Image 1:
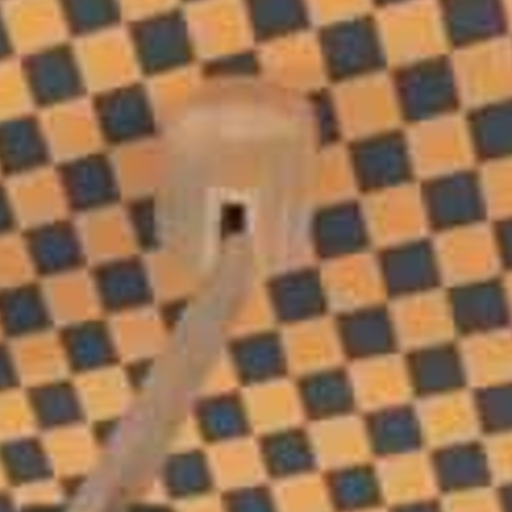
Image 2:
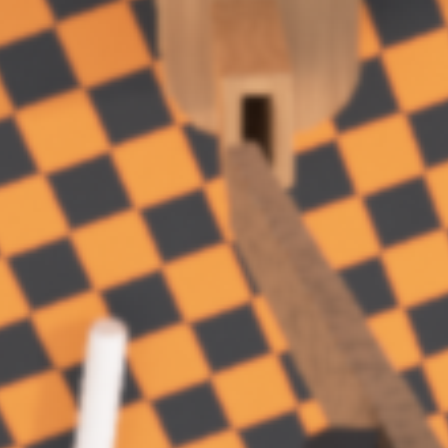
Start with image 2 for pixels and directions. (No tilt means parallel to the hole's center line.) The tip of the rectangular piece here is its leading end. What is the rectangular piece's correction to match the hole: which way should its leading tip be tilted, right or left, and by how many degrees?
Right, 9 degrees

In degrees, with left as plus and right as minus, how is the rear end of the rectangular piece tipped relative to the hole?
-9°

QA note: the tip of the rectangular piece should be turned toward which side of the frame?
Right

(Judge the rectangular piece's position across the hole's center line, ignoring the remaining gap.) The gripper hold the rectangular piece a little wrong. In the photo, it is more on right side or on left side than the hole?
Left side

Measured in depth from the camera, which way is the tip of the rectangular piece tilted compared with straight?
Away from the camera

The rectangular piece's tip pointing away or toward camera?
away
